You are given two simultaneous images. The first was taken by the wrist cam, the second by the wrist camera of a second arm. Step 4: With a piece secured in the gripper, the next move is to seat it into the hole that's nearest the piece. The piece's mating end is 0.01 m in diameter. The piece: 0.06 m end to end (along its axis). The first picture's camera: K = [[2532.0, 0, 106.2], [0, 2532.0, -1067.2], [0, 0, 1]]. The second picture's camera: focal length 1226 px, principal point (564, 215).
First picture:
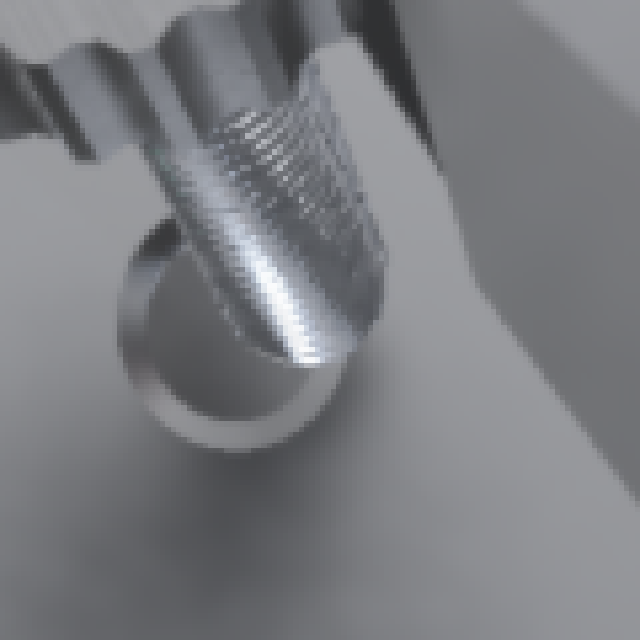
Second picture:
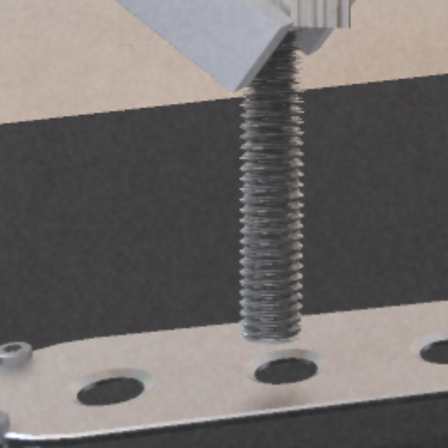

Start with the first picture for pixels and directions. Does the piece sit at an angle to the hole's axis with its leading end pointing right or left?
Right
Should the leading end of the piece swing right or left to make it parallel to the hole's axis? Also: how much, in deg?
Left, 10 deg
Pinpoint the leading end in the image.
(304, 277)
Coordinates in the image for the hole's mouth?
(232, 319)
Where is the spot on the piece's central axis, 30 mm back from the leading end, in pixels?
(210, 63)
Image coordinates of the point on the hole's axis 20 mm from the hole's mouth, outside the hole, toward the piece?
(233, 191)
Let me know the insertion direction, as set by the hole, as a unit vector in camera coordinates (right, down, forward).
[0.03, 0.72, 0.69]
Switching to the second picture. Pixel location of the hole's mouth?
(285, 366)
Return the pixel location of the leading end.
(271, 337)
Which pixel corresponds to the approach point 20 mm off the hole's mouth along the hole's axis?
(276, 253)
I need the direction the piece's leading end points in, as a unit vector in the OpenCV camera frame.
[-0.04, 0.99, 0.15]
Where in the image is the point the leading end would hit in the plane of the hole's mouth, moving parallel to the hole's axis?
(274, 376)
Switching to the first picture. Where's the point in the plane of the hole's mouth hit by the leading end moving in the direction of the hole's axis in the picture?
(302, 318)
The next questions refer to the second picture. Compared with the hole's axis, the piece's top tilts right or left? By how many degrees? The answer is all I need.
Right, 5 deg
